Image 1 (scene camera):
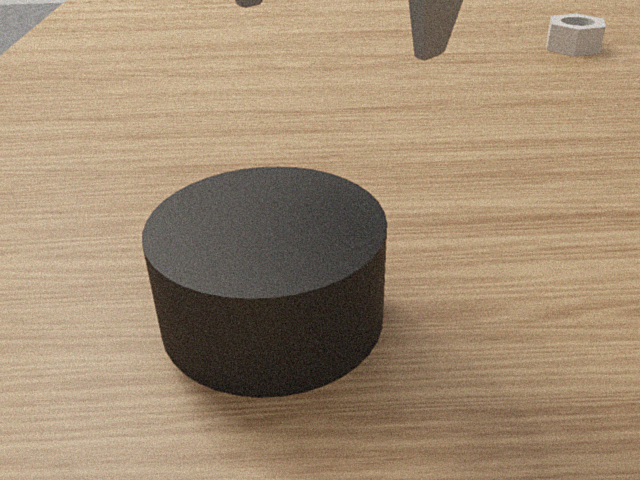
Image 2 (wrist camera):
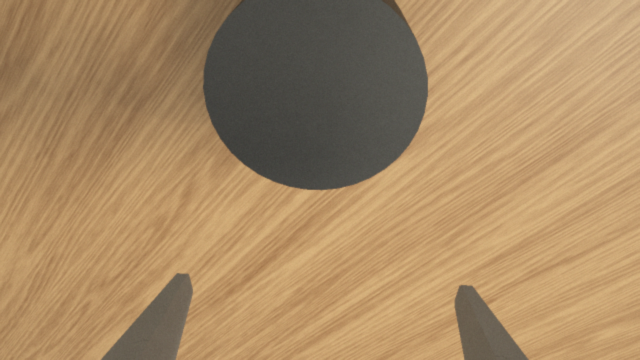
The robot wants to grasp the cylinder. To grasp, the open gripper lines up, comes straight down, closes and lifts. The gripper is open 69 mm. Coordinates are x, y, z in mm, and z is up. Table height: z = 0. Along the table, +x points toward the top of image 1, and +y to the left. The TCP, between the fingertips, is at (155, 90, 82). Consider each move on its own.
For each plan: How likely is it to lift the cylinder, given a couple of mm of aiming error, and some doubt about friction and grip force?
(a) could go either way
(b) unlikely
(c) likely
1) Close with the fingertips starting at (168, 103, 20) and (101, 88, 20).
a
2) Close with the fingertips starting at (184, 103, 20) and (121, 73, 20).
b
